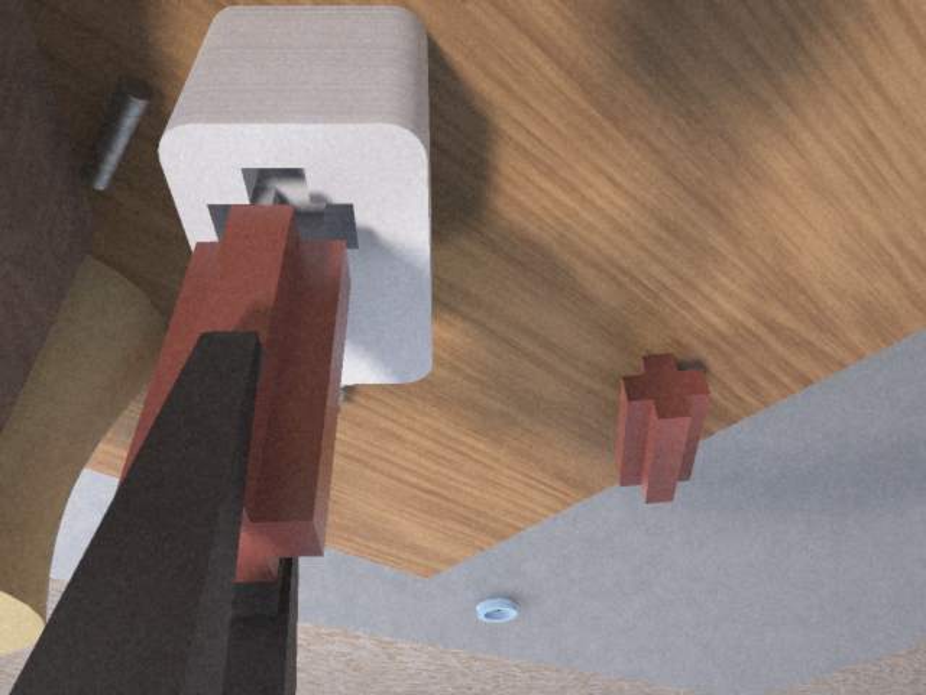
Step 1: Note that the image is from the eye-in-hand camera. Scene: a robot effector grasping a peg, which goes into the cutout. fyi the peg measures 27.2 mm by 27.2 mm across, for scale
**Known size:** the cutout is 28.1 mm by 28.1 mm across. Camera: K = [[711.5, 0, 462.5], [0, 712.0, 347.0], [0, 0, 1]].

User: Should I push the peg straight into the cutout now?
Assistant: Yes. It's lined up and straight, so slide it straight in.
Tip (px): [276, 262]
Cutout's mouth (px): [285, 227]
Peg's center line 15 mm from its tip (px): [264, 320]
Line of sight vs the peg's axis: 43.5°
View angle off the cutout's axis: 40.9°
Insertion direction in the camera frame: [-0.03, -0.76, 0.65]
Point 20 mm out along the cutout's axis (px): [270, 298]
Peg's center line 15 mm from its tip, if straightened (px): [264, 320]
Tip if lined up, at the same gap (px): [278, 262]
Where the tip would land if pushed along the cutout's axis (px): [283, 227]
